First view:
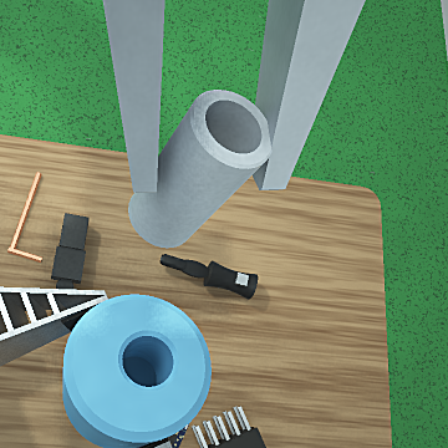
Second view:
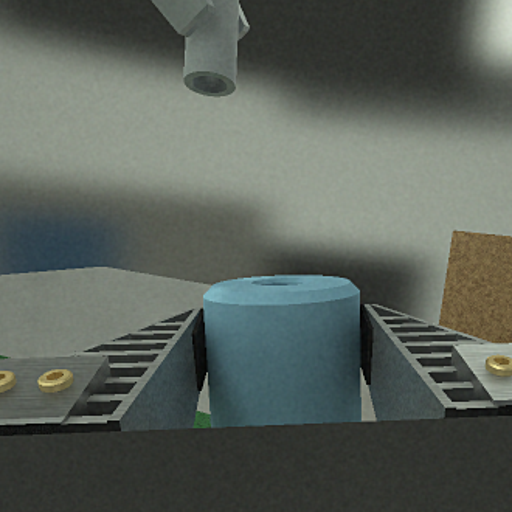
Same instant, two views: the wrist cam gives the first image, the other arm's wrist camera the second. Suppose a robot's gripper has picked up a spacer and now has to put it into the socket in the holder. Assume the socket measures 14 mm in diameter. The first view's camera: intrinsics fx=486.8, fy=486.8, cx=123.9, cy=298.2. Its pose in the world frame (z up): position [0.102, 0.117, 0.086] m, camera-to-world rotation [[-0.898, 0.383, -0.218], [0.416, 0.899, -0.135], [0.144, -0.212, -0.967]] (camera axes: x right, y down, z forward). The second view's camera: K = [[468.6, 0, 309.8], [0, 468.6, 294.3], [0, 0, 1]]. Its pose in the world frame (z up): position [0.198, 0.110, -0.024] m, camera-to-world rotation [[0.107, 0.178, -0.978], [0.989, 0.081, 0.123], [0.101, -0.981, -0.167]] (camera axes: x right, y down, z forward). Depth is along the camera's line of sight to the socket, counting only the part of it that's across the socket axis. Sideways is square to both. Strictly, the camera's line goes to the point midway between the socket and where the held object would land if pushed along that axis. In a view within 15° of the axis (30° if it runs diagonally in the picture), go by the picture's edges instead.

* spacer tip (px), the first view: [161, 215]
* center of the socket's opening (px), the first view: [148, 359]
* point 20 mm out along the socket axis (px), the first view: [163, 340]
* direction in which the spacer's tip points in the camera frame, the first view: [-0.32, 0.33, 0.89]
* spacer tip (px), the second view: [209, 84]
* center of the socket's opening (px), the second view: [282, 281]
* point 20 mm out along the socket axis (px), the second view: [279, 204]
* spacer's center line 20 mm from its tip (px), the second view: [213, 7]
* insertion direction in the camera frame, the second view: [0.03, 0.99, 0.15]
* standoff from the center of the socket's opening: 4.99 cm
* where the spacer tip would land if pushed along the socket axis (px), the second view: [220, 283]
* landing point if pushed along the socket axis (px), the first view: [126, 305]
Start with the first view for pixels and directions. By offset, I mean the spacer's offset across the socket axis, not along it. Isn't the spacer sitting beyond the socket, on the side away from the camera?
Yes
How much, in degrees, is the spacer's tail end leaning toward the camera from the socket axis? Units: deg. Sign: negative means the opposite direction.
-6
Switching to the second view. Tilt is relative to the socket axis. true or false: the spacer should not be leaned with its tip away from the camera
false
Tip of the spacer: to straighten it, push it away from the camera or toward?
Away
